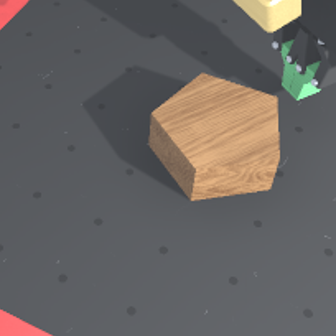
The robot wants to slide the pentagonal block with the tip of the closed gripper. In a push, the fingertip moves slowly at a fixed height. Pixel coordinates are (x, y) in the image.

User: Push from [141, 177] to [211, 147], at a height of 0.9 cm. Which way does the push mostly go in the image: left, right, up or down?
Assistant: right

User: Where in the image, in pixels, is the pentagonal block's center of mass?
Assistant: [217, 136]

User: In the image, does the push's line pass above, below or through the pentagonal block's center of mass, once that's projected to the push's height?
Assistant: Through it

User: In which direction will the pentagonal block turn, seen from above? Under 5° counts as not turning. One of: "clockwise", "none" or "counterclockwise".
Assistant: none
